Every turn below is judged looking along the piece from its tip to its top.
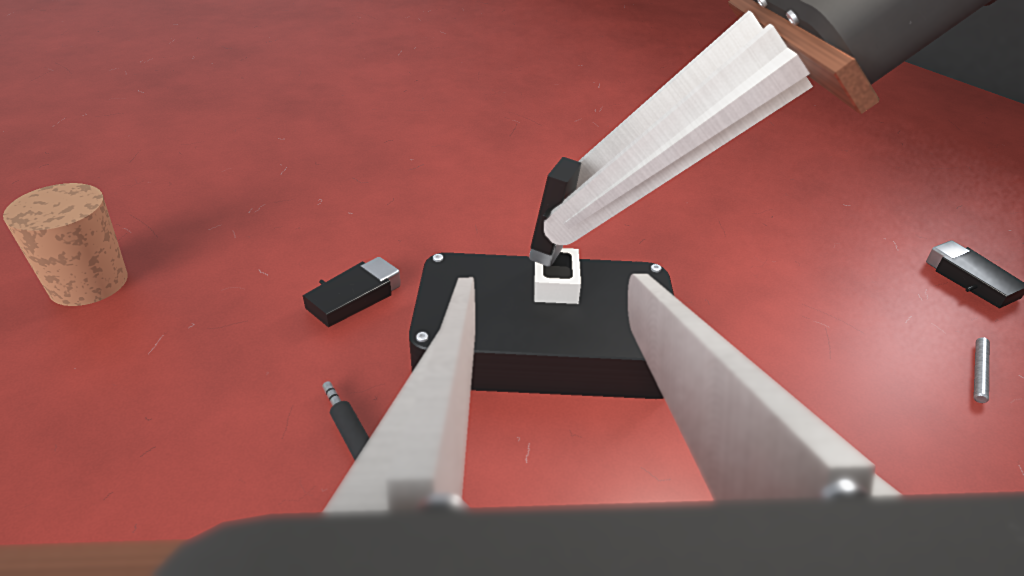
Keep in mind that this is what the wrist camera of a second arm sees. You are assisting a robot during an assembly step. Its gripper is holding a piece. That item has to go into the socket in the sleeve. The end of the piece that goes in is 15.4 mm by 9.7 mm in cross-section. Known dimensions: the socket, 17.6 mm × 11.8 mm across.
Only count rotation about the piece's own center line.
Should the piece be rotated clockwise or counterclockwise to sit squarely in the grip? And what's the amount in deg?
19° clockwise
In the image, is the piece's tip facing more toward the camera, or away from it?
away
